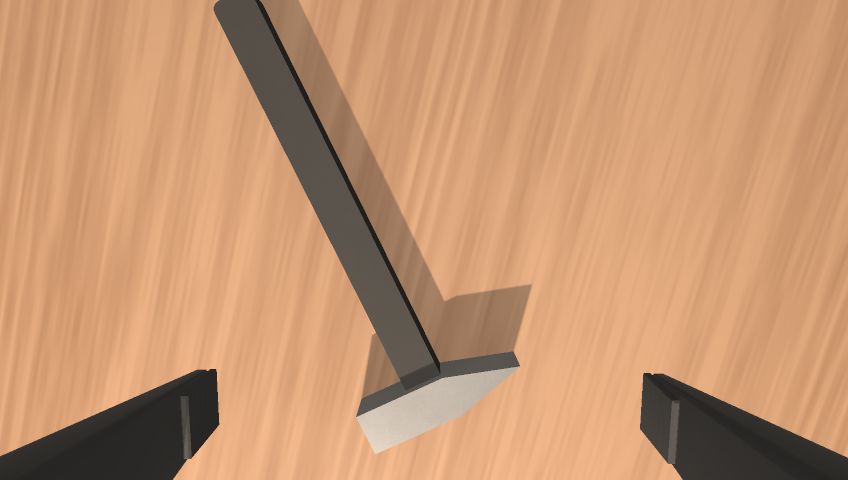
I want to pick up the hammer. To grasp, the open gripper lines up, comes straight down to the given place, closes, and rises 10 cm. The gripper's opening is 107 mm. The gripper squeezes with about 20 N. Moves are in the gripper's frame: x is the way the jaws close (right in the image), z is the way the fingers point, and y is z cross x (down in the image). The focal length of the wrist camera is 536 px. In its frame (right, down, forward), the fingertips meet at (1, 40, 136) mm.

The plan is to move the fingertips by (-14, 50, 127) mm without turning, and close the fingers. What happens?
It's held firmly, and lifts cleanly.
